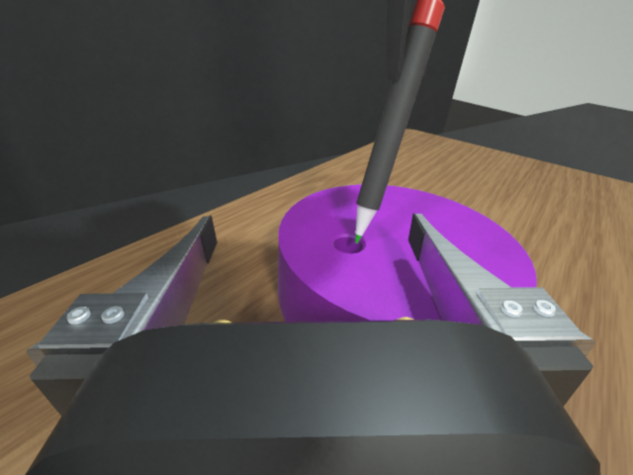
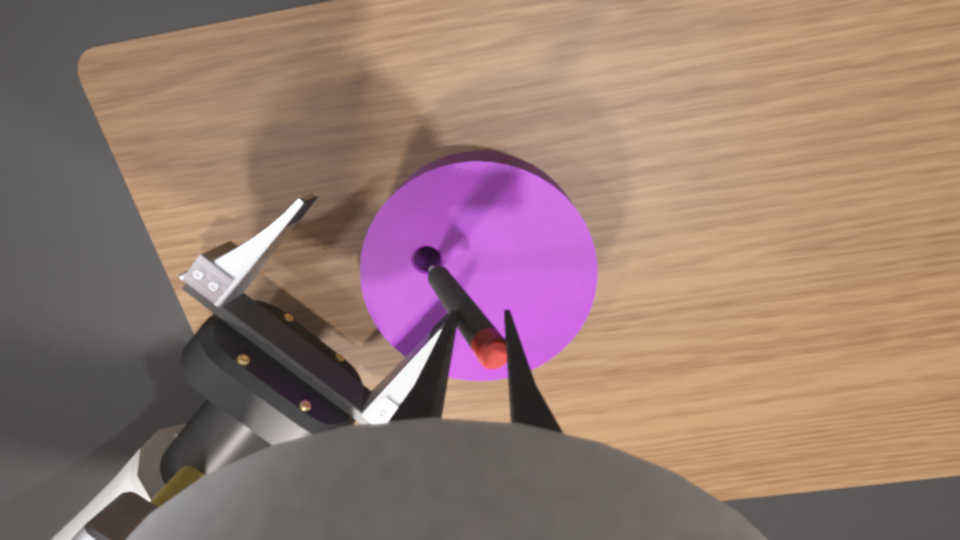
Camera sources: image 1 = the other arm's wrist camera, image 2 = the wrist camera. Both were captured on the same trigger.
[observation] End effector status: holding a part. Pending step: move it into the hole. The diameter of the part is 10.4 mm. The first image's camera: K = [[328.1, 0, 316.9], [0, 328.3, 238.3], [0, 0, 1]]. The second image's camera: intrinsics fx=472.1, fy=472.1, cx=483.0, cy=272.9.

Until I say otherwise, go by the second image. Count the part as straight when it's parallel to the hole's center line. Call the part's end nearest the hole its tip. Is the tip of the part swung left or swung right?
It's swung left.

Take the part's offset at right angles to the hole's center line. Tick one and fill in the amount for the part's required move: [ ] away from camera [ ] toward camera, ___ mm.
Toward camera, 2.1 mm

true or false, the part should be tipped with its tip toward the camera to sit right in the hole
true

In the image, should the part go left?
Yes

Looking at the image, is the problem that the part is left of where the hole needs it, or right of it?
It's right of it.

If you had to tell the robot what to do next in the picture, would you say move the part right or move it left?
I'd say move it left.
